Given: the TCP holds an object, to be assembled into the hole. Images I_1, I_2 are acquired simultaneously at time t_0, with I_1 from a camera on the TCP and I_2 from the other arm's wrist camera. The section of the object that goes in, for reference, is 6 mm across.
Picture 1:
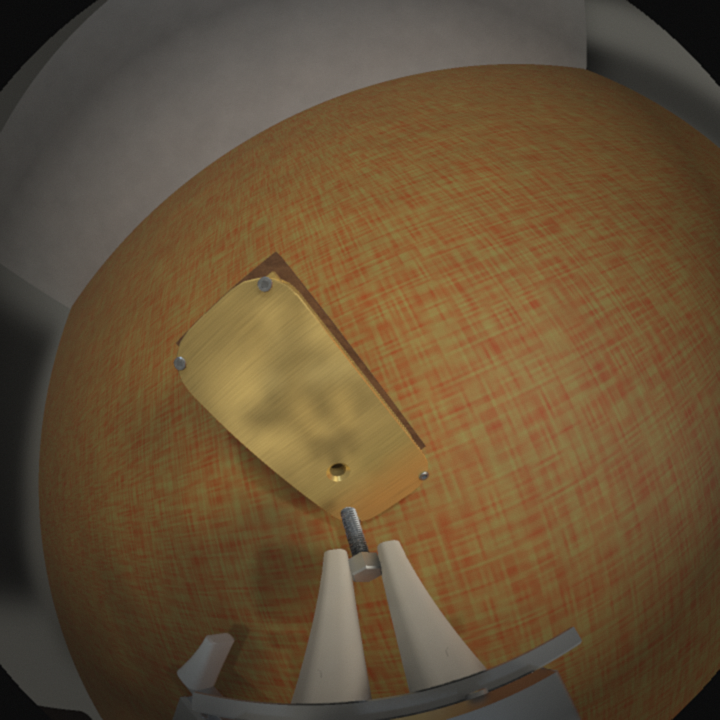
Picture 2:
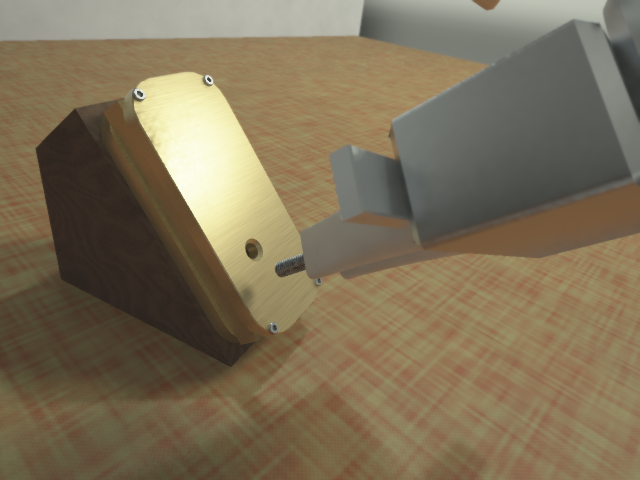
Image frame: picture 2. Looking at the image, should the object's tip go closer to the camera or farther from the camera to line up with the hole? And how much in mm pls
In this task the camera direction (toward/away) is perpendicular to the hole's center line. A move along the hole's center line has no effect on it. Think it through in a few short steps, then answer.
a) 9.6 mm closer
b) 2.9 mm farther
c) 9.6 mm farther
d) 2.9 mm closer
Picture 2: tip at [279, 269], hole at [254, 249]
Picture 1: tip at [347, 511], hole at [338, 472]
Let g be the gap along the axis, d the offset away from picture 2's camera, and s the offset downward in picture 2
s ≈ 10.4 mm
In picture 2 it looks 5.8 mm out along the axis: 0.72 g + 0.69 d - 0.03 s = 5.8
In picture 1 it looks -0.2 mm across the axis (right is positive): 0.97 d + 0.25 s = -0.2
Solving: g = 11.3 mm, d = -2.9 mm
So: b
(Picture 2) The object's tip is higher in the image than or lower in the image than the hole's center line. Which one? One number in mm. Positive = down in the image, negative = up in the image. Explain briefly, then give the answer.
Tip at [279, 269], hole at [254, 249]
Gap along the axis ≈ 11.3 mm
Pushed straight in, it lands at [258, 277]
Its miss has a component of 27.2 px down in the image
Scale that way ≈ 2.62 px/mm
Offset = 27.2 / 2.62 = 10.4 mm
So: 10.4
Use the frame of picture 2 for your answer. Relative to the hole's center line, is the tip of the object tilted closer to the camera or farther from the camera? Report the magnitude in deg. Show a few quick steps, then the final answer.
If it were straight, the object would be seen about 48° from end-on
It's seen about 50° from end-on
Its rear end leans 50 - 48 = 2° farther from the camera, so its tip points closer to the camera
So: 2 deg closer
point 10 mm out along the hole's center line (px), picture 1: [342, 489]
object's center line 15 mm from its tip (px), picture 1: [357, 542]
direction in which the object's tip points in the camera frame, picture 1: [-0.24, -0.35, 0.90]
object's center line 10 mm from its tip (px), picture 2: [300, 262]
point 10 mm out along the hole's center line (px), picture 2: [272, 242]
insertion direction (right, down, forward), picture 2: [-0.76, 0.30, 0.58]
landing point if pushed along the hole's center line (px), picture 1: [342, 491]
